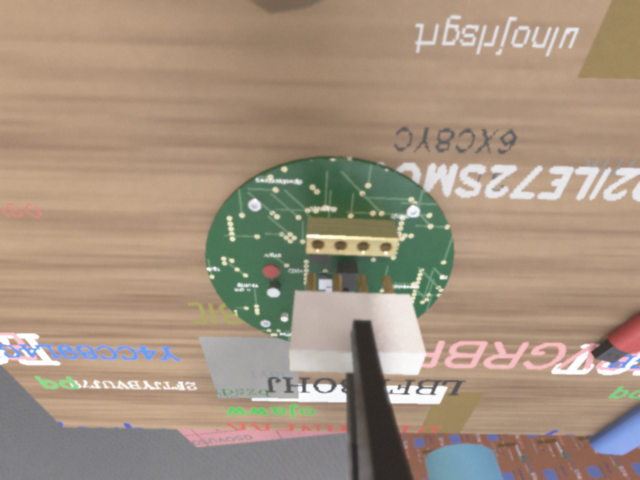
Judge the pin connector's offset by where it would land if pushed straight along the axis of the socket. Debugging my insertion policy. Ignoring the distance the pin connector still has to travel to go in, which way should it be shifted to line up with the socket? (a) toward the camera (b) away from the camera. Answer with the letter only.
a
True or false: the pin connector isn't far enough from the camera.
False
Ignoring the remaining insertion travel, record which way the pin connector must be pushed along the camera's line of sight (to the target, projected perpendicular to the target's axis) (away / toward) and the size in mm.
Toward, 1.1 mm
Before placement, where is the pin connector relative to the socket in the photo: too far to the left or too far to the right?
It's too far to the left.
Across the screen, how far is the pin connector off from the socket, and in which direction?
1.9 mm to the left
